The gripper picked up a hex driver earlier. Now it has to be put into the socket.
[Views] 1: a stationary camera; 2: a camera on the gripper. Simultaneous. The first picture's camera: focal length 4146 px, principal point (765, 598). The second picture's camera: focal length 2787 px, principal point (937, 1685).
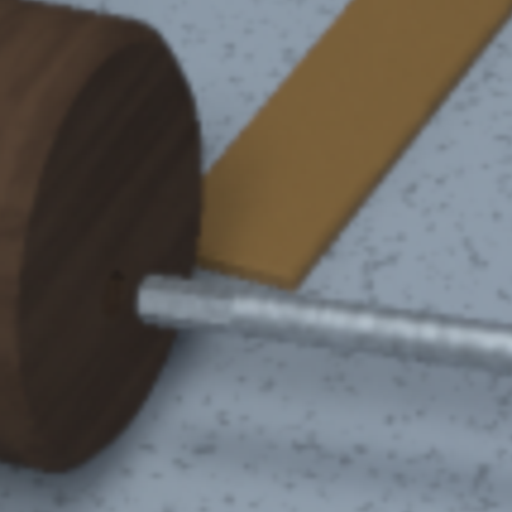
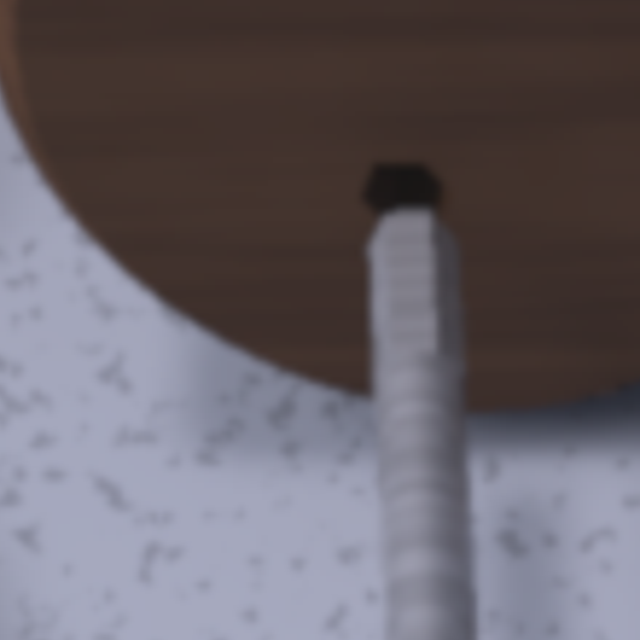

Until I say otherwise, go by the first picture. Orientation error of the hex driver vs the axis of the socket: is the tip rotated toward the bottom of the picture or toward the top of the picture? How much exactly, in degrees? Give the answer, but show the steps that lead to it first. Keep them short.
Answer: Tip at (143, 298)
30 mm back along its center line: (431, 338)
If it were straight, that would be at (422, 356)
The difference has a component of 20.4 px toward the top of the picture
At about 10.27 px/mm, that's 20.4 / 10.27 = 2.0 mm
Its rear end leans asin(2.0 / 30) = 4° that way, so its tip points toward the bottom of the picture
Answer: 4° down
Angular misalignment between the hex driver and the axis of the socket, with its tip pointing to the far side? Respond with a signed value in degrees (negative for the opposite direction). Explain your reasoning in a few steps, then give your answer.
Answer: If it were straight, the hex driver would be seen about 67° from end-on
It's seen about 71° from end-on
Its rear end leans 71 - 67 = 4° to the far side, so its tip points to the near side
Answer: -4
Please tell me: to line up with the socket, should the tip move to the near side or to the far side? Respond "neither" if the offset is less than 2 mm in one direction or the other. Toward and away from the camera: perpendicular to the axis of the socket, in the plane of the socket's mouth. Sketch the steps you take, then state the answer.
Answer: The first picture: tip at (143, 298), socket at (113, 295)
The second picture: tip at (413, 239), socket at (407, 196)
Let g be the gap along the axis, d the offset away from the first picture's camera, and s the offset downward in the first picture
s ≈ -0.3 mm
In the first picture it looks 3.0 mm out along the axis: 0.92 g + 0.4 d = 3.0
In the second picture it looks 0.5 mm across the axis (right is positive): 0.9 d - 0.44 s = 0.5
Solving: g = 3.1 mm, d = 0.4 mm
Answer: neither
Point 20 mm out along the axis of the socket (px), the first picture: (297, 334)
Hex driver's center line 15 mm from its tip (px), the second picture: (423, 457)
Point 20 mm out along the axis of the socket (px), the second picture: (385, 489)
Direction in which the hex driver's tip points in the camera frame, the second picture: [-0.09, -0.95, 0.31]
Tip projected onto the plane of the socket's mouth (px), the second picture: (417, 196)
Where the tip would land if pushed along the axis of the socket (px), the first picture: (116, 292)
